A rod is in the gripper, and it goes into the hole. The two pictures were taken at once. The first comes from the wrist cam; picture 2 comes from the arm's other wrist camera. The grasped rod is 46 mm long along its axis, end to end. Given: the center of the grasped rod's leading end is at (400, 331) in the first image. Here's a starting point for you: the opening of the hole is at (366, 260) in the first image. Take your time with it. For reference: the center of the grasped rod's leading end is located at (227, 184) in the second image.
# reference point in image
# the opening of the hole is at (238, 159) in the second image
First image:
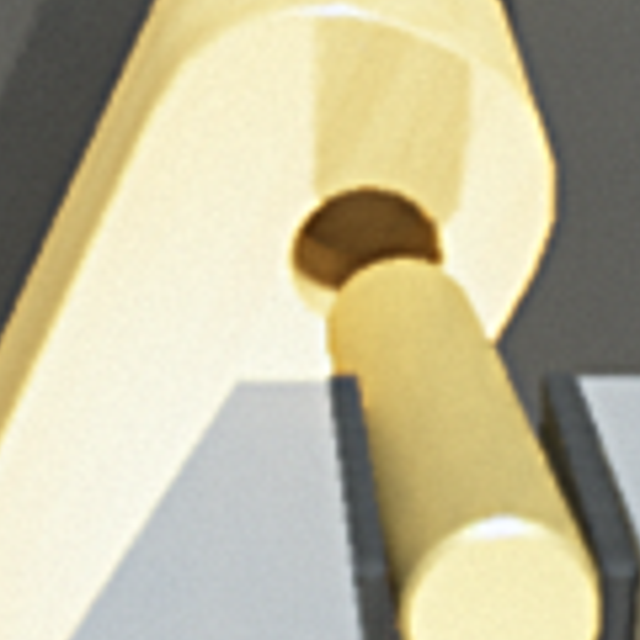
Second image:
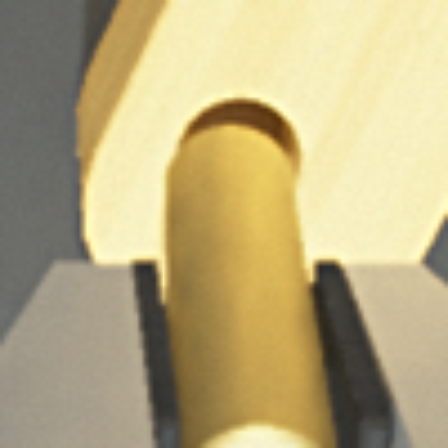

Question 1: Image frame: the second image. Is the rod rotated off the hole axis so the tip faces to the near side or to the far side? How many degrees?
6 deg to the near side
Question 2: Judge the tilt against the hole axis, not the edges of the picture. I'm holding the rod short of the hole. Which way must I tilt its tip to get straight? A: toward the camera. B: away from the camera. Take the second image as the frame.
B
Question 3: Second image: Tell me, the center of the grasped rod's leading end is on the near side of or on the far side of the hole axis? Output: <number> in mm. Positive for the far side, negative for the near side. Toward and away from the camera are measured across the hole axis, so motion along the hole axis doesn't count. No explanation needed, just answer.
-1
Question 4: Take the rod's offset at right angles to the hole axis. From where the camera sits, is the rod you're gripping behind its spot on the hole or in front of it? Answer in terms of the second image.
In front
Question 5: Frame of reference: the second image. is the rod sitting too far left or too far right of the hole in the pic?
too far left
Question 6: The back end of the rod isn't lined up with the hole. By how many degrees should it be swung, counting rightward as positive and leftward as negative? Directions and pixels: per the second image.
+4°
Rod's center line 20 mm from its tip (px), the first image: (438, 437)
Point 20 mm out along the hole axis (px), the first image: (383, 387)
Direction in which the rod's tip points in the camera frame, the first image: [-0.05, -0.35, 0.94]
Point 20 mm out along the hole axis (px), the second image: (263, 240)
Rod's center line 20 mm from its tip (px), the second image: (239, 303)
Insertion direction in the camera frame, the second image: [-0.01, -0.36, 0.93]
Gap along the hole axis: 10 mm
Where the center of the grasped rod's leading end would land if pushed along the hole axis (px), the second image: (217, 148)
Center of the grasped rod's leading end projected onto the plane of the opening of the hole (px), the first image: (391, 272)
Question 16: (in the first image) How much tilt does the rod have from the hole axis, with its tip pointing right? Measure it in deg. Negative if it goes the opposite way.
-3
